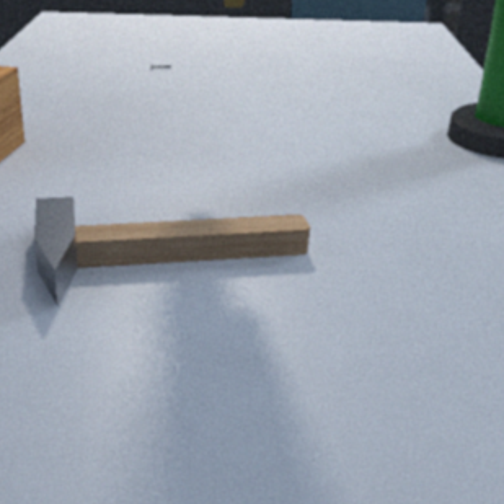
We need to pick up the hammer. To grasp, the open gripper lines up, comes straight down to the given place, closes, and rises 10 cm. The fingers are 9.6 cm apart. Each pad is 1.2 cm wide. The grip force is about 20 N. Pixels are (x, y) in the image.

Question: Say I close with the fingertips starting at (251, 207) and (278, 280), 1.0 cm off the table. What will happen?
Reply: It swings in the fingers, since they grip too far from its center of mass.
